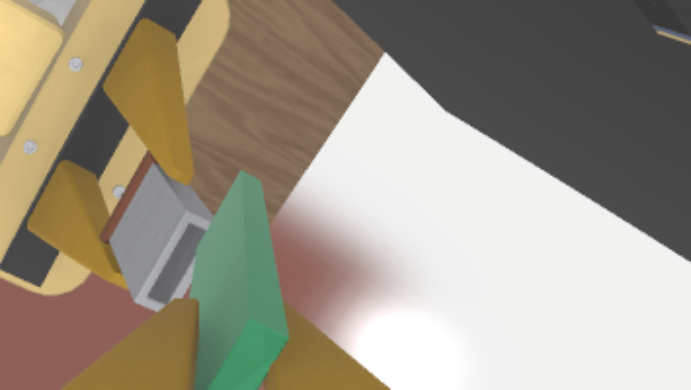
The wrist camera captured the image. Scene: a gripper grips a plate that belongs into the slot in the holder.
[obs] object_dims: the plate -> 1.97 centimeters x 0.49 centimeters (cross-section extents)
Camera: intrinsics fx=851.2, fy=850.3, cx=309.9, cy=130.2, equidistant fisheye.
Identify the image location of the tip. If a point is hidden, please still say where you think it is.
(228, 213)
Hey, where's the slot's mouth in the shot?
(178, 265)
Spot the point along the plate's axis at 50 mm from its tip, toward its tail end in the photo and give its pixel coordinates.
(227, 282)
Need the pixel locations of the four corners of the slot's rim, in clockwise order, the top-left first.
(190, 223), (209, 232), (166, 305), (147, 297)
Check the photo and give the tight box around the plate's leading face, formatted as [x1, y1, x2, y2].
[196, 169, 260, 257]
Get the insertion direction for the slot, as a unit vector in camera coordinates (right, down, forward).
[-0.36, -0.24, 0.90]
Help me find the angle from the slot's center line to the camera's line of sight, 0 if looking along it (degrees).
26.4°
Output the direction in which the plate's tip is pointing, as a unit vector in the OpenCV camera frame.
[-0.09, -0.12, 0.99]
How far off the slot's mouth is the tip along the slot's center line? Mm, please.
7.9 mm
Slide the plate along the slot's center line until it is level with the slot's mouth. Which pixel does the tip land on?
(218, 202)
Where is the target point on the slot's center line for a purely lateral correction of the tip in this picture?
(186, 279)
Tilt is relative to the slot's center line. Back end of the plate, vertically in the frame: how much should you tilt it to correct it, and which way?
8.0°, down
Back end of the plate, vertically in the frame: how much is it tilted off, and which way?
8.0°, up
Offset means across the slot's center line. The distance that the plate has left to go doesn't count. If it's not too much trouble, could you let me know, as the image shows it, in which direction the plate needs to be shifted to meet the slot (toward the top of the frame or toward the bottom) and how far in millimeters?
Toward the bottom of the frame, 14.1 mm
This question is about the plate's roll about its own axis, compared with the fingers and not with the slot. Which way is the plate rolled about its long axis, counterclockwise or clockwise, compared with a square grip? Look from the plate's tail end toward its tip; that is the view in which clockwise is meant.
Clockwise
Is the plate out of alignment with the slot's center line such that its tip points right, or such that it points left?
Right
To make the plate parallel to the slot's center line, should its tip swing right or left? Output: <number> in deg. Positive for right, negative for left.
-15.9
